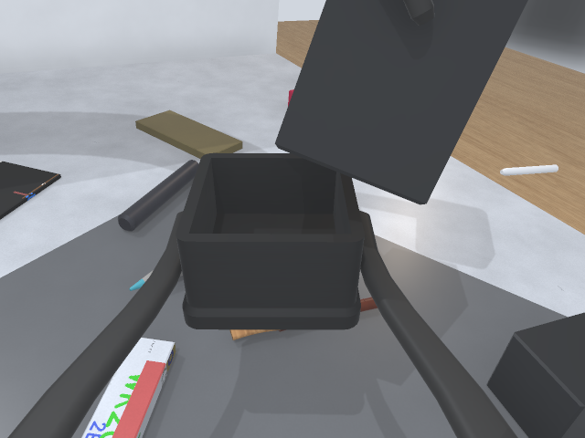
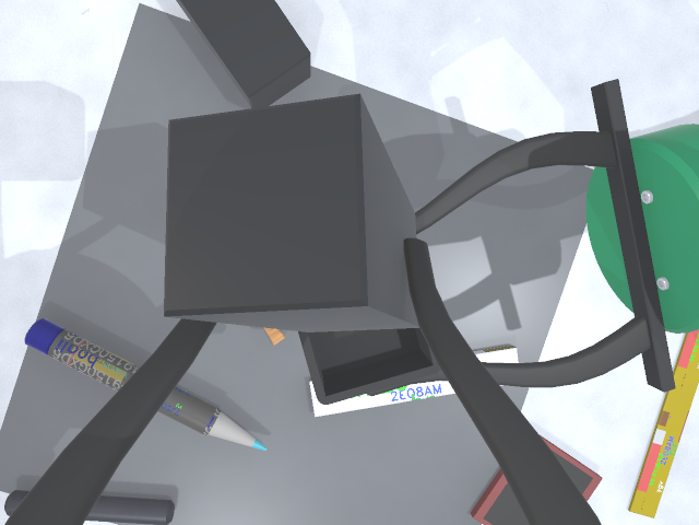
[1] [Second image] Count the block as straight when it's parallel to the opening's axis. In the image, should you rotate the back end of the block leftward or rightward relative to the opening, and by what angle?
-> Rightward, 18°
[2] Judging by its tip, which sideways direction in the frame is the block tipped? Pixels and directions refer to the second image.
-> Right
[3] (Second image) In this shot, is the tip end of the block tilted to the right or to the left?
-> It's tilted to the right.
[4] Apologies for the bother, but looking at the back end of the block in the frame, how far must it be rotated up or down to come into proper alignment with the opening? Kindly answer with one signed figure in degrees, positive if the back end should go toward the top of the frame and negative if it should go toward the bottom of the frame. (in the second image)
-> -16°
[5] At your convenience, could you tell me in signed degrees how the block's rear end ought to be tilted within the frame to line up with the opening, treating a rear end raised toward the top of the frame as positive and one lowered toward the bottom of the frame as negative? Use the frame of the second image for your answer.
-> -16°
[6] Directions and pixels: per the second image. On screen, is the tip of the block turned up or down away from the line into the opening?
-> down
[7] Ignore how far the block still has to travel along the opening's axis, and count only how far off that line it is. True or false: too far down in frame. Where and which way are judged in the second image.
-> False
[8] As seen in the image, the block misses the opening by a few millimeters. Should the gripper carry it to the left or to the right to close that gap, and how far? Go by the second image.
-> To the right, 2.6 mm
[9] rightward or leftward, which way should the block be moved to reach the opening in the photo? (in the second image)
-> rightward
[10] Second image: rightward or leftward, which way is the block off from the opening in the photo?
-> leftward
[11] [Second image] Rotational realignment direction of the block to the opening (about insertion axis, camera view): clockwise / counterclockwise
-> counterclockwise
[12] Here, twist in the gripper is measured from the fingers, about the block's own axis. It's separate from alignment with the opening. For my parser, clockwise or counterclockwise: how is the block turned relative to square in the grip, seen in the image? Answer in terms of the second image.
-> counterclockwise
